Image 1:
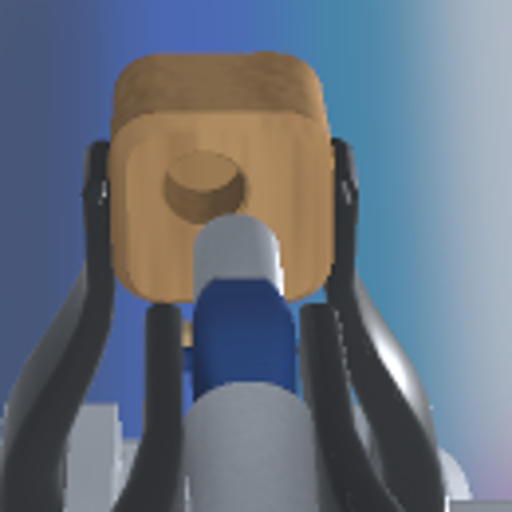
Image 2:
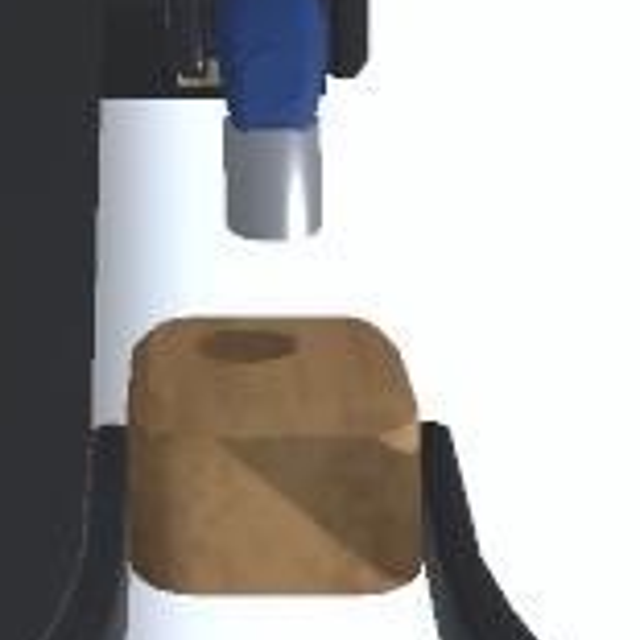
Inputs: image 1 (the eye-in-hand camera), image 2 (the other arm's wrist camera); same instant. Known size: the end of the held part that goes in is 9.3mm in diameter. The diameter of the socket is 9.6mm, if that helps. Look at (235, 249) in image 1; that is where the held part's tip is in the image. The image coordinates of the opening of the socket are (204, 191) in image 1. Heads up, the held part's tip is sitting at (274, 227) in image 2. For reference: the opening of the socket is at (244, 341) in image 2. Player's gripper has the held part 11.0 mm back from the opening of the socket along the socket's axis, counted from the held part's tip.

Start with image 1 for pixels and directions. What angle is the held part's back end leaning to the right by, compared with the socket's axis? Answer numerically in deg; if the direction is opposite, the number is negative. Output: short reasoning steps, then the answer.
Tip at (235, 249)
30 mm back along its center line: (250, 454)
If it were straight, that would be at (250, 454)
The difference has a component of 0.0 px to the left
At about 11.12 px/mm, that's 0.0 / 11.12 = 0.0 mm
Its back end leans asin(0.0 / 30) = 0° that way
Answer: 0
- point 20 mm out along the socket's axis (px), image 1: (209, 303)
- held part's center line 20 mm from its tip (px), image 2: (269, 20)
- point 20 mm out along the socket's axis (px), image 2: (239, 136)
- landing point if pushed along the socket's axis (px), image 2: (276, 341)
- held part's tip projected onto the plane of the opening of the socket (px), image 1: (230, 190)
